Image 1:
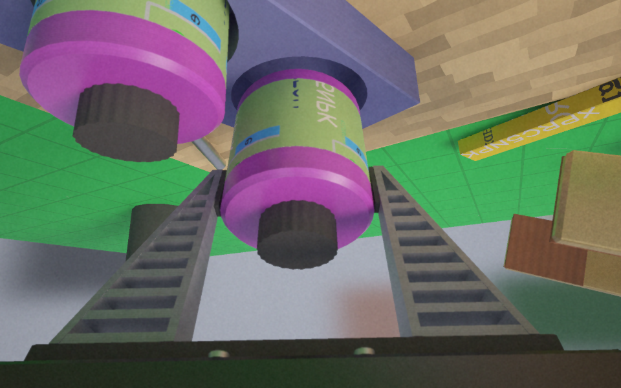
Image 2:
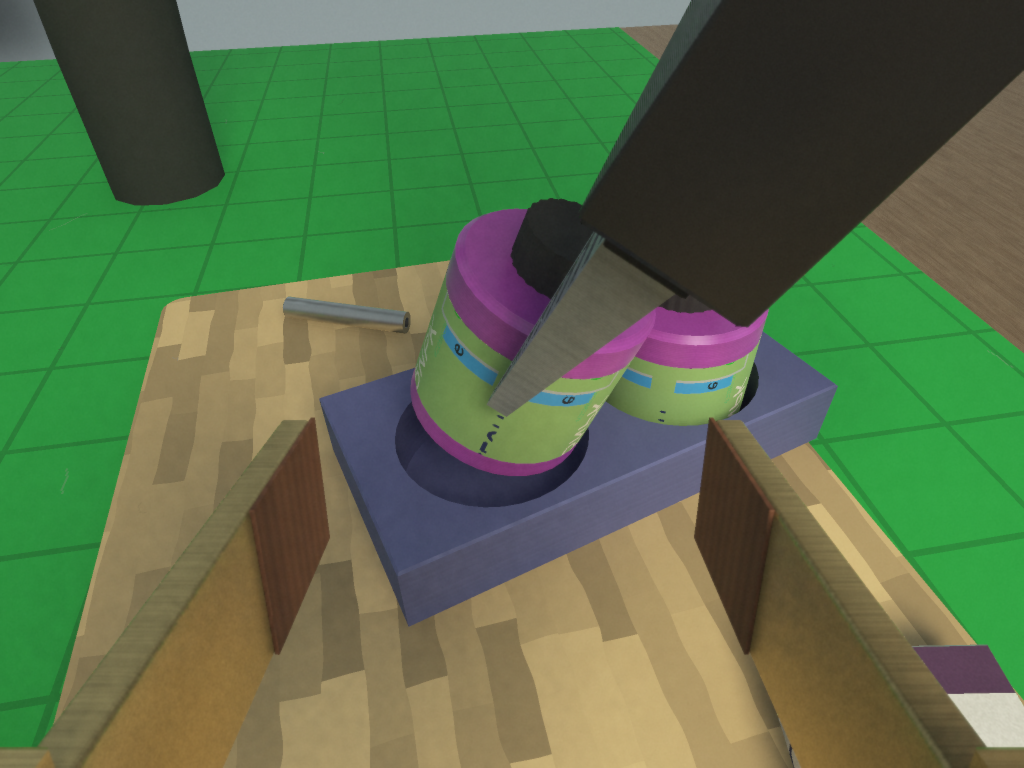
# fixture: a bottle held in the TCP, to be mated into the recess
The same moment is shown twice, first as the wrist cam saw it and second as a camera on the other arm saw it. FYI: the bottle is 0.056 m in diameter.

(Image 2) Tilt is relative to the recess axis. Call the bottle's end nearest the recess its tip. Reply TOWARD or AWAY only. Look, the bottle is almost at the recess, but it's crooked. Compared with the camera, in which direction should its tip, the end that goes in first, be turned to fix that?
TOWARD
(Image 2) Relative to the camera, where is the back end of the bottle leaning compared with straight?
Toward the camera
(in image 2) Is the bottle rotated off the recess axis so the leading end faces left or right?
Left
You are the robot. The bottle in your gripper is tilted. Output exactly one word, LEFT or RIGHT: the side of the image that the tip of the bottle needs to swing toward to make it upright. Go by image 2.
RIGHT
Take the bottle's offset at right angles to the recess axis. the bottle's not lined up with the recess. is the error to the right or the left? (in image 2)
to the right
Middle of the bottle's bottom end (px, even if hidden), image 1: (298, 120)
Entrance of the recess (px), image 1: (299, 100)
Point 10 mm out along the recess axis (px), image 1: (300, 119)
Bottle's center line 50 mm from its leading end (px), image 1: (297, 208)
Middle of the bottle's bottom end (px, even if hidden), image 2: (495, 405)
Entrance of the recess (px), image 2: (492, 430)
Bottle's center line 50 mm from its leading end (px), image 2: (553, 287)
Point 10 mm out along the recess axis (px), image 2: (491, 408)
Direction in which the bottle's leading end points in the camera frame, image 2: [-0.32, 0.65, 0.69]
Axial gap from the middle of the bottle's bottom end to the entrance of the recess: 11 mm
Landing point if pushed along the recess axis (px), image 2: (496, 429)
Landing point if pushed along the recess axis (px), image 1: (298, 99)
